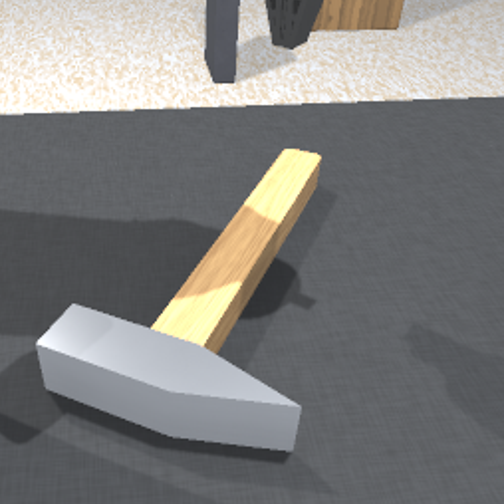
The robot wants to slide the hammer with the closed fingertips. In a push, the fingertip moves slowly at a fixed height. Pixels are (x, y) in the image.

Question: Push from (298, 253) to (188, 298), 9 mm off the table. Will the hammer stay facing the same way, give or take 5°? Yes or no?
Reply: No

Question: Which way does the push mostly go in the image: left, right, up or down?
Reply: left
